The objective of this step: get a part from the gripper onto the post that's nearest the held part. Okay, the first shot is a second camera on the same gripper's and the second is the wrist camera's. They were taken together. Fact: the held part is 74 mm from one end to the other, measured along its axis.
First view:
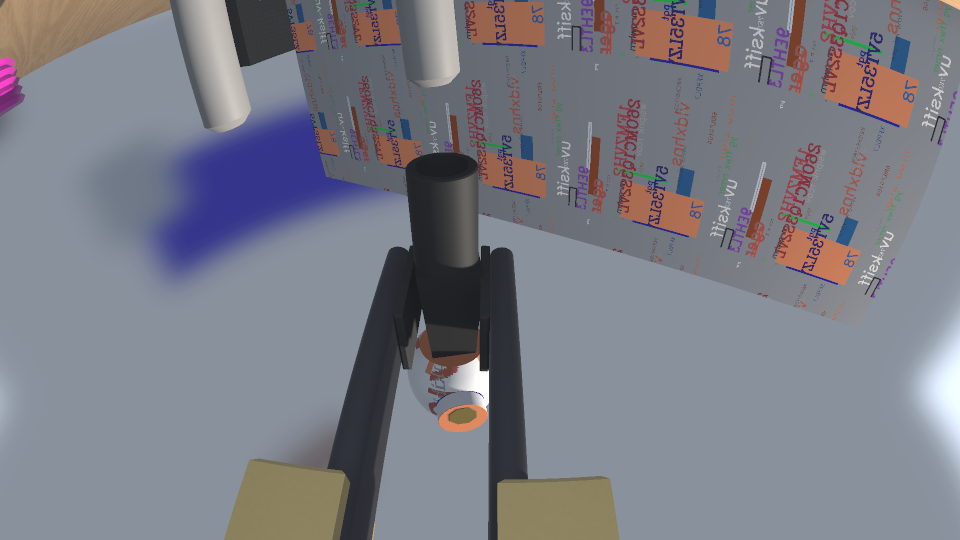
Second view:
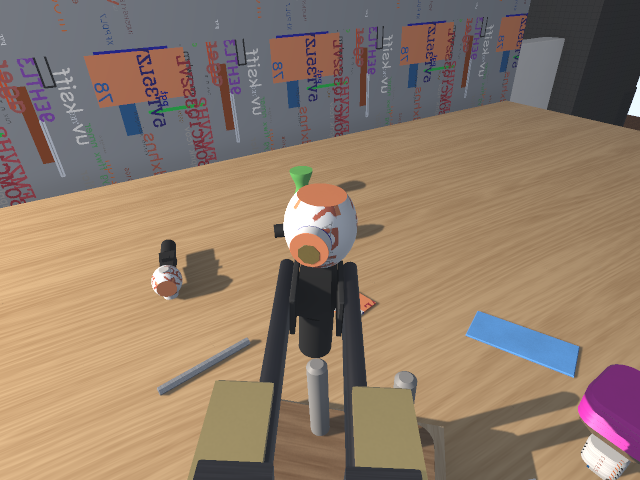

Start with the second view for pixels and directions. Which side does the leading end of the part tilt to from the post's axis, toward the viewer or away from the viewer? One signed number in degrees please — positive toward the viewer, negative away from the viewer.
-2
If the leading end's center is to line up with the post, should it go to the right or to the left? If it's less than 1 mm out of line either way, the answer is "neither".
neither
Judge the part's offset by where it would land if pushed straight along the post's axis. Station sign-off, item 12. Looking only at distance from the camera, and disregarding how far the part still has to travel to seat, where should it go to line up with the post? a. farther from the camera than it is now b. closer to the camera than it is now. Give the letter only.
a
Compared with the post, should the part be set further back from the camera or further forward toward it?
Further back
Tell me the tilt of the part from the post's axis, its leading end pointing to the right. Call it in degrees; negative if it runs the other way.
-4
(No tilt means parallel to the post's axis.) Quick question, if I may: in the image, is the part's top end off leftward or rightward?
It is off 4° rightward.
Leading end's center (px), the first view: [441, 165]
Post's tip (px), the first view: [434, 82]
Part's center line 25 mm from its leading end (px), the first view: [447, 267]
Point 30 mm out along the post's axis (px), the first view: [450, 216]
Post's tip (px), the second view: [316, 363]
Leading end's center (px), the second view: [315, 345]
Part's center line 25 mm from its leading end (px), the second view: [317, 303]
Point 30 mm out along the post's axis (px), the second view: [314, 315]
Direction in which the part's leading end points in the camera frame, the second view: [-0.04, 0.83, 0.56]
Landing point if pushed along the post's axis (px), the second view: [316, 370]
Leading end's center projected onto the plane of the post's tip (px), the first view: [431, 87]
